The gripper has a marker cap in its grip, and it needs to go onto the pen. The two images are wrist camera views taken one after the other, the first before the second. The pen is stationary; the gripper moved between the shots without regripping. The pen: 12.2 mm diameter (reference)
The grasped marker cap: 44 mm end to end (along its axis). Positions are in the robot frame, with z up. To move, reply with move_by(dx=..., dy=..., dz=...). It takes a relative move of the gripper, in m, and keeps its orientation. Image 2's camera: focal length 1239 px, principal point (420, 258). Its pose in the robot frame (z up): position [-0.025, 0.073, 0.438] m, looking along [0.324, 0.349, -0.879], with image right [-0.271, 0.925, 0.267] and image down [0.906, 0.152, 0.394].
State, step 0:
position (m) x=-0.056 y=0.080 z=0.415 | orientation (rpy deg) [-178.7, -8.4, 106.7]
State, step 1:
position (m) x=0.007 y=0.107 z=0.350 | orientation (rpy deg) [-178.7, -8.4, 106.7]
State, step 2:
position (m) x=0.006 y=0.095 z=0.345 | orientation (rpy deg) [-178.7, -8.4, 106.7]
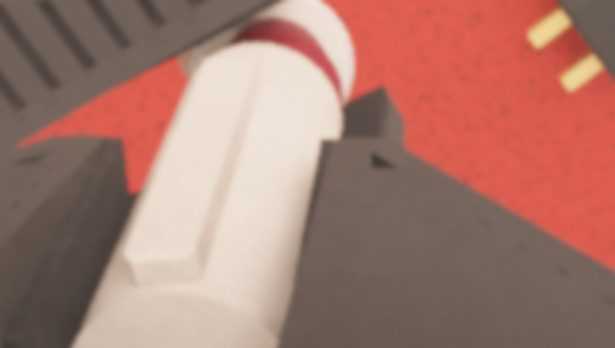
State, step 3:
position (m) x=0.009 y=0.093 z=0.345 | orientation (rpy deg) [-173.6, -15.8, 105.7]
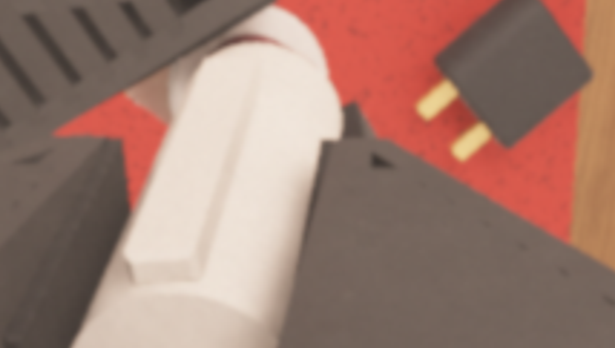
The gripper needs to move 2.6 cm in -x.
move_by(dx=-0.026, dy=0.000, dz=0.000)

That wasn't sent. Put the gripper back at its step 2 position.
move_by(dx=-0.003, dy=0.002, dz=0.000)
